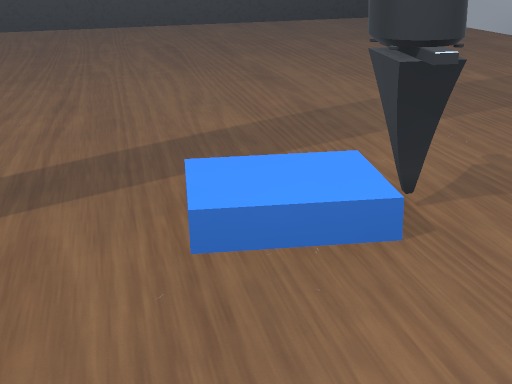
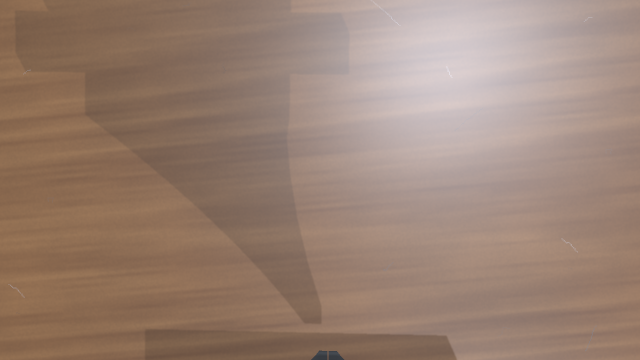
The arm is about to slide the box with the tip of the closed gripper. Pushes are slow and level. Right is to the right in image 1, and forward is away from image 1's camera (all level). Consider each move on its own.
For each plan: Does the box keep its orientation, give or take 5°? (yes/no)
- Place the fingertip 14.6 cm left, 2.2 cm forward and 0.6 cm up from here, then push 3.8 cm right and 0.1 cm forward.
no
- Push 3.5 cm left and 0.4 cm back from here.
yes
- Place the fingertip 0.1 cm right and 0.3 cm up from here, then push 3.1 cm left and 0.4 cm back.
yes
